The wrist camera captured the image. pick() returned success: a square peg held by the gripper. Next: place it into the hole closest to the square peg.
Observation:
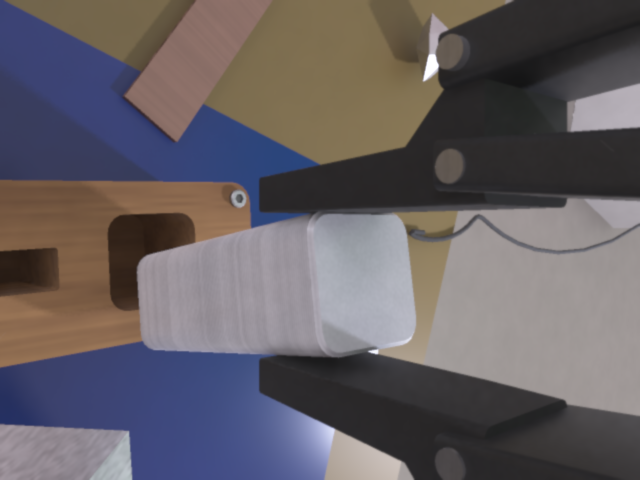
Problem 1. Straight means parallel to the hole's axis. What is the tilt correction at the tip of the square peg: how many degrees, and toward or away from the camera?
3° toward the camera
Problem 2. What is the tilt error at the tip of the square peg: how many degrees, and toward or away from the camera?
3° away from the camera
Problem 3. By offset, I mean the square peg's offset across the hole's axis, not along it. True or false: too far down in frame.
True
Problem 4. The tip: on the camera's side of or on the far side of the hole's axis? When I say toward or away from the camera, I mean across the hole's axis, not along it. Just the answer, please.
Far side
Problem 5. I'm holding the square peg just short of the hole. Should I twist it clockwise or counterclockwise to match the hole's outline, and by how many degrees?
Counterclockwise, 3 degrees.
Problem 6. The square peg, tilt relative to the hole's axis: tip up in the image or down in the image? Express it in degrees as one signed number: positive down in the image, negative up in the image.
8
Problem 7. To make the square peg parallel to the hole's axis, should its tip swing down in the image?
No
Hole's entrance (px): (154, 260)
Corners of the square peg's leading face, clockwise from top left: (138, 257), (216, 255), (222, 337), (143, 348)
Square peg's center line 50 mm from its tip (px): (282, 288)
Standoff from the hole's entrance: 9 mm
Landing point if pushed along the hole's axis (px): (167, 296)
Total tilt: 8°
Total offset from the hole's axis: 12 mm
